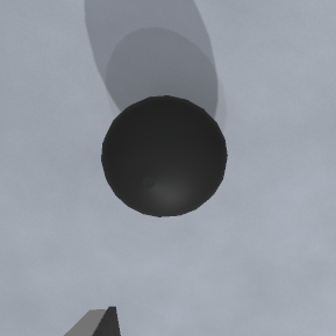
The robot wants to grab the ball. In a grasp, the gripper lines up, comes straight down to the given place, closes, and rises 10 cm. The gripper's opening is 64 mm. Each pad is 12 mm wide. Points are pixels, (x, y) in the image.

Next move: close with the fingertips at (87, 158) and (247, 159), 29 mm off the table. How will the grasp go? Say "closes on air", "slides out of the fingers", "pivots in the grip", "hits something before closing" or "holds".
holds
